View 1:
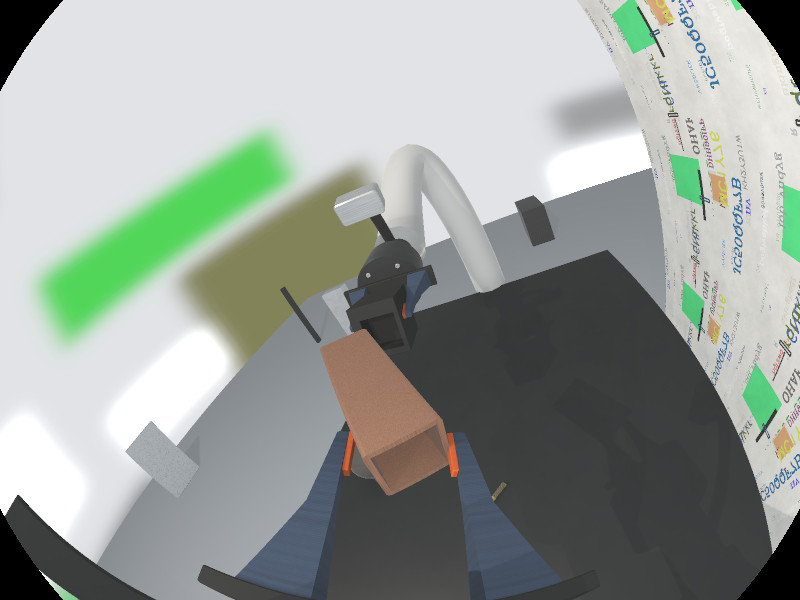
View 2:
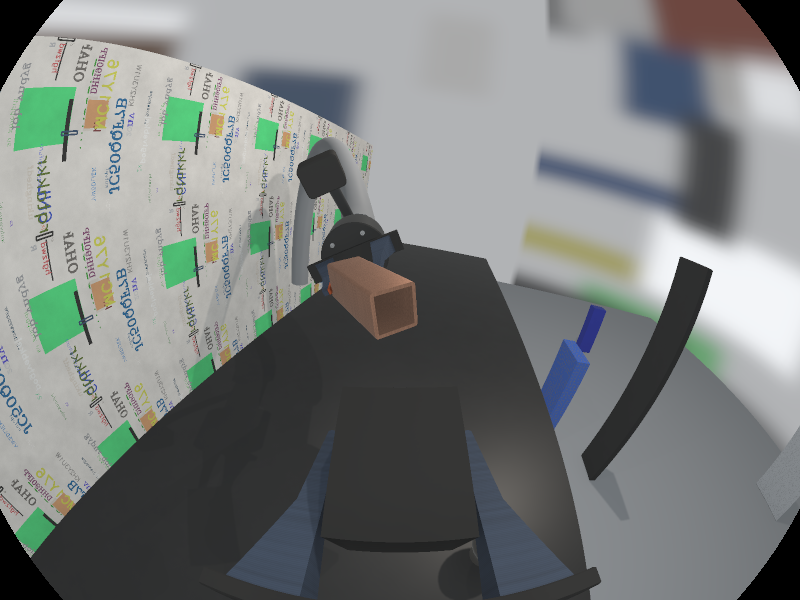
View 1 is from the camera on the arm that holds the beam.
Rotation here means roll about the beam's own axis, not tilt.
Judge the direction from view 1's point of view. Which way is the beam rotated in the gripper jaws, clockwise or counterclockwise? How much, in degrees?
counterclockwise, 17°

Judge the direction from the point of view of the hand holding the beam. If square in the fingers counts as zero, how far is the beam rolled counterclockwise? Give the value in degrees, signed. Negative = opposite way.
17

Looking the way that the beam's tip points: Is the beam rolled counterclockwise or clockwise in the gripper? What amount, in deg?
counterclockwise, 17°

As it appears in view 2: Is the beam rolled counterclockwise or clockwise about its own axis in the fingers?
clockwise
